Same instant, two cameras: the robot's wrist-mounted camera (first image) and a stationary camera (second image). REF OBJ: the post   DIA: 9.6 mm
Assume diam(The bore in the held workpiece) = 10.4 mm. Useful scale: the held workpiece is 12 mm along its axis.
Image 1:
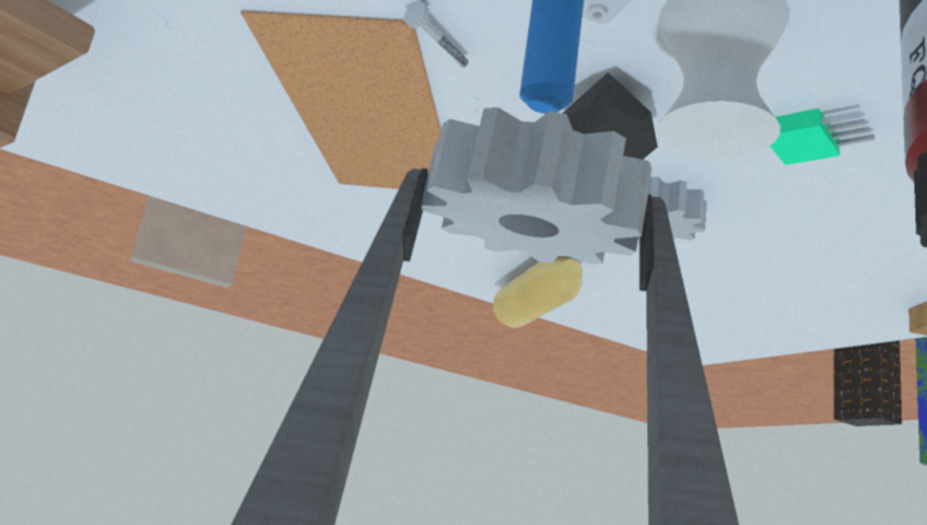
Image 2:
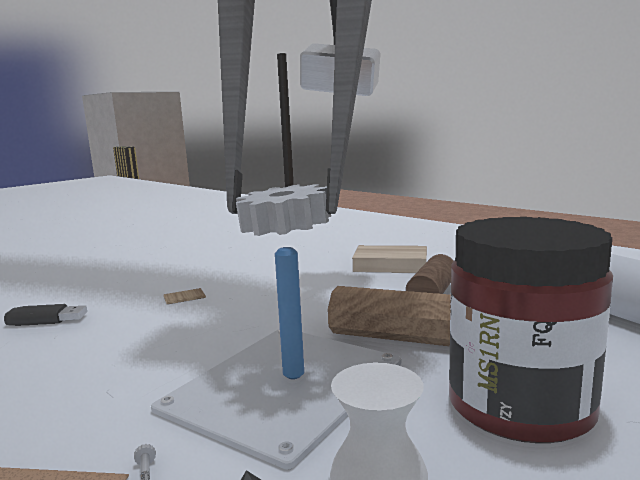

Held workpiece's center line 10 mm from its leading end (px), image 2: [282, 198]
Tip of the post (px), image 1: [545, 105]

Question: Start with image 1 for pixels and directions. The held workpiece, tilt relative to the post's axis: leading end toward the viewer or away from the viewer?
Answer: Toward

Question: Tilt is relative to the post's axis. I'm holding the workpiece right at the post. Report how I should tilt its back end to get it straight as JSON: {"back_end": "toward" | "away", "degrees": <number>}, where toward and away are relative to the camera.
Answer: {"back_end": "toward", "degrees": 2}
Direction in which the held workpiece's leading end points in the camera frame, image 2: [0.12, 0.96, 0.27]
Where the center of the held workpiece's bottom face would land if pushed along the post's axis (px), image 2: [287, 248]
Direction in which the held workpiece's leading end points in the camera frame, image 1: [0.21, -0.94, 0.28]
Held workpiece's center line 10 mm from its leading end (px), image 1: [531, 214]
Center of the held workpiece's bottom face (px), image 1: [541, 161]

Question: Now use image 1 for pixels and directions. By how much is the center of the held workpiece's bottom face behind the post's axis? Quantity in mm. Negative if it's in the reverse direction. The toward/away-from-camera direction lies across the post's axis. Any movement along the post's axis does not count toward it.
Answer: 0.0

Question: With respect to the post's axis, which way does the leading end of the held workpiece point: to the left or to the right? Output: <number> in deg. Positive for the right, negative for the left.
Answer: 4
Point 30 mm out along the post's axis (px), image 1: [525, 264]
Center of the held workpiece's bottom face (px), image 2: [285, 222]
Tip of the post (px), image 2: [285, 248]
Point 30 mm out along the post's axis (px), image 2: [281, 176]
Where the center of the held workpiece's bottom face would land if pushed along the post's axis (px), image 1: [548, 105]
